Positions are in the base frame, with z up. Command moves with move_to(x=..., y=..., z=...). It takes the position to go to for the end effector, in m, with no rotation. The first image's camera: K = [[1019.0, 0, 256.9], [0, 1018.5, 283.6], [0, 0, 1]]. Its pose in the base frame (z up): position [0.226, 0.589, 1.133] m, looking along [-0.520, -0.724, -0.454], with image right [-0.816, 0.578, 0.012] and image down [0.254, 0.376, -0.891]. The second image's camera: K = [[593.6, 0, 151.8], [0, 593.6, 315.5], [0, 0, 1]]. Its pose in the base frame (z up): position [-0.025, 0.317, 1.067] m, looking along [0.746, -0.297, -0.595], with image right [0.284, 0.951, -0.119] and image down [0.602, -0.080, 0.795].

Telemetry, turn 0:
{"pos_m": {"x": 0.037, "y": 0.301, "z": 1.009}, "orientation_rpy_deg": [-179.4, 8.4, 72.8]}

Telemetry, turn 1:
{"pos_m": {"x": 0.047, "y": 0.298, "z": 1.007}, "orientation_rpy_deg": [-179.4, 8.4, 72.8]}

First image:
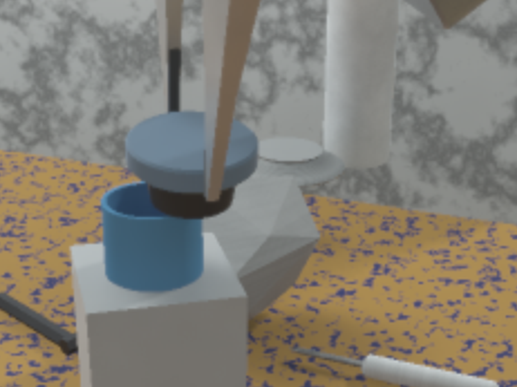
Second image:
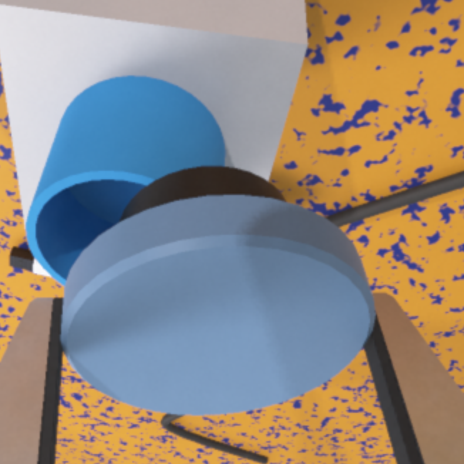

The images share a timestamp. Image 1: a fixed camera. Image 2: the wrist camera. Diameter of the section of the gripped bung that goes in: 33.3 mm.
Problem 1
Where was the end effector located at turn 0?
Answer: {"x": 0.037, "y": 0.301, "z": 1.009}
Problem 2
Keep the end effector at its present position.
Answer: move_to(x=0.047, y=0.298, z=1.007)
